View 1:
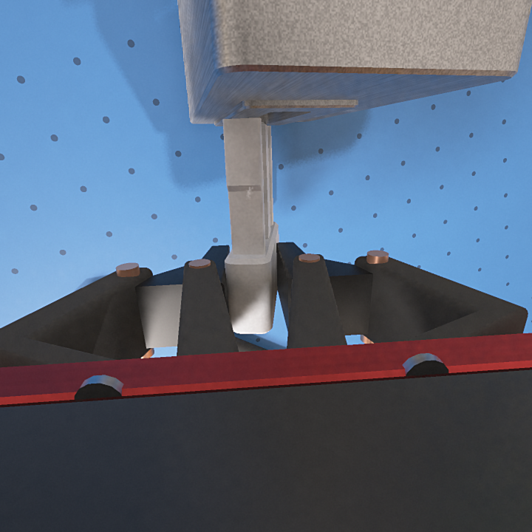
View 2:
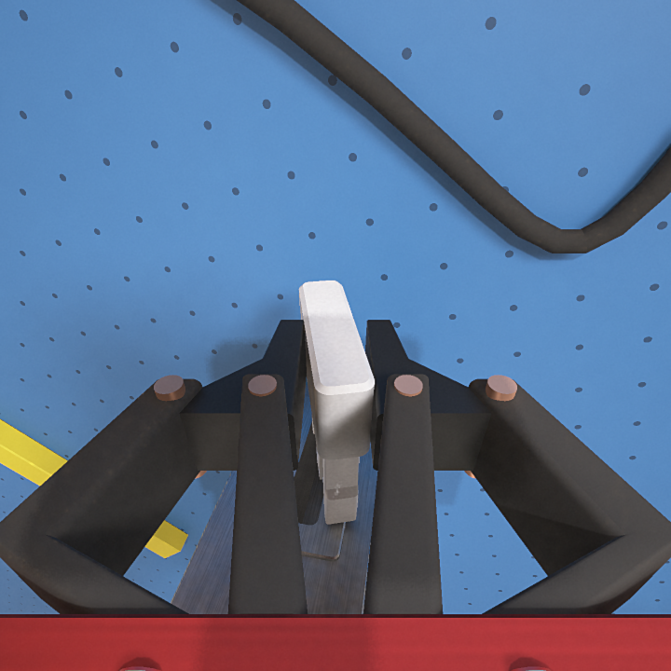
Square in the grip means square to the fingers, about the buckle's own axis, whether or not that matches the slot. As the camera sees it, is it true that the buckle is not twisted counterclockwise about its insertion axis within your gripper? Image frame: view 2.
No
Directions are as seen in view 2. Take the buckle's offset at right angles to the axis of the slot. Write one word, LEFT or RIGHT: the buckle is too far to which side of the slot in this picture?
RIGHT
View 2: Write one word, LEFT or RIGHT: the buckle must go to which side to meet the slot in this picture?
LEFT
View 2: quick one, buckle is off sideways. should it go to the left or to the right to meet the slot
to the left
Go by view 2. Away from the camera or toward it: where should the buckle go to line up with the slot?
Away from it
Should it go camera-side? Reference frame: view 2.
No.
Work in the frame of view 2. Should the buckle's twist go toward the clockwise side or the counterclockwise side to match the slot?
clockwise
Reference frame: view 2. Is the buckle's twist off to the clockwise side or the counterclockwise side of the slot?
counterclockwise
